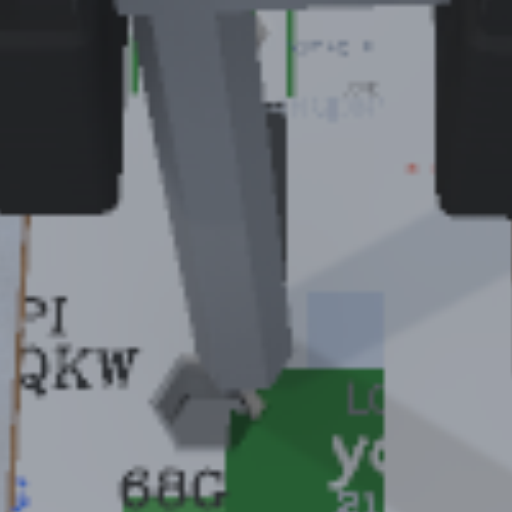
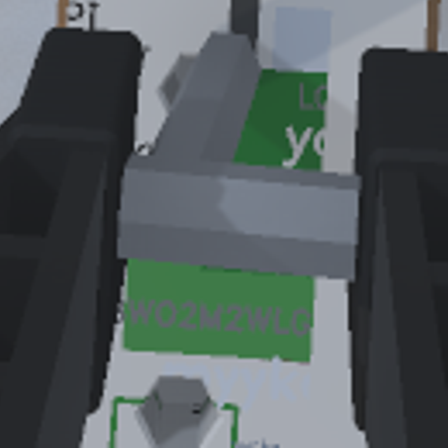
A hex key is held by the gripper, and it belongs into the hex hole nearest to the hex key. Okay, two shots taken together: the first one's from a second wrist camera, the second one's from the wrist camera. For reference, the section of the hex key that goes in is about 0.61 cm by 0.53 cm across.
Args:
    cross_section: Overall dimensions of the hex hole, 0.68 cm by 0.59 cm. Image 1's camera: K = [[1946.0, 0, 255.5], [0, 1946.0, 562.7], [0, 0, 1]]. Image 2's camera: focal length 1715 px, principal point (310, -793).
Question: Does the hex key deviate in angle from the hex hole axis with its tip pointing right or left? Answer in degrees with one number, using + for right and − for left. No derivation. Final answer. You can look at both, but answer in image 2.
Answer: 5
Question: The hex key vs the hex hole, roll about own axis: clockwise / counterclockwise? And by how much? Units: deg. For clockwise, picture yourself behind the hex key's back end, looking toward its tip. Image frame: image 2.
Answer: 0°
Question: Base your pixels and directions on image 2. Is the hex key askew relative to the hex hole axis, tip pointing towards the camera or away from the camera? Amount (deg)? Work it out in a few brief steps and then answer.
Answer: If it were straight, the hex key would be seen about 23° from end-on
It's seen about 15° from end-on
Its back end leans 23 - 15 = 8° towards the camera, so its tip points away from the camera
Final answer: Away, 8°
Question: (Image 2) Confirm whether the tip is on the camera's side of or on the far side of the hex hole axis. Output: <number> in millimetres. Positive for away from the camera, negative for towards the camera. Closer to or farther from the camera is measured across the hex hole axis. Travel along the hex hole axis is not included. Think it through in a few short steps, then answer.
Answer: Image 2: tip at (227, 65), hex hole at (200, 94)
Image 1: tip at (245, 357), hex hole at (210, 402)
Let g be the gap along the axis, d the offset away from image 2's camera, and s the offset to the right in image 2
s ≈ 2.0 mm
In image 2 it looks -2.5 mm out along the axis: 0.41 g + 0.91 d - 0.01 s = -2.5
In image 1 it looks 2.6 mm out along the axis: 0.38 g - 0.91 d - 0.13 s = 2.6
Solving: g = 0.5 mm, d = -2.9 mm
Final answer: -2.9
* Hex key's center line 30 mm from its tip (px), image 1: (193, 28)
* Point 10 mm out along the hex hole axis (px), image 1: (205, 336)
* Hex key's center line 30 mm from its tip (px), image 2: (181, 181)
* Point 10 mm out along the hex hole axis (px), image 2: (193, 150)
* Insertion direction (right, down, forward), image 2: [0.00, 0.06, 1.00]
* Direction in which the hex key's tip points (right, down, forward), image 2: [0.06, 0.22, 0.97]
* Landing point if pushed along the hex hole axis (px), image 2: (227, 62)
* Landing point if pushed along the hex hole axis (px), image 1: (245, 361)
